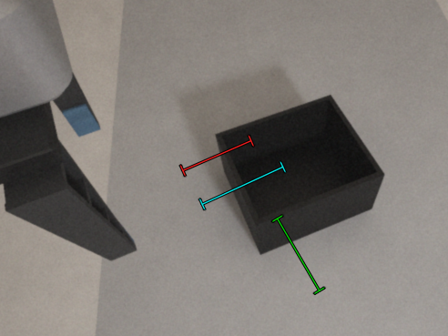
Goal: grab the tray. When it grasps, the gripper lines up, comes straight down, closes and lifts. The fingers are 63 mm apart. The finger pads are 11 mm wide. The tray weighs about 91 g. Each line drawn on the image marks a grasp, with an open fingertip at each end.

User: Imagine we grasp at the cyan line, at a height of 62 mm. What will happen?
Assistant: The fingers miss it, and close on air.
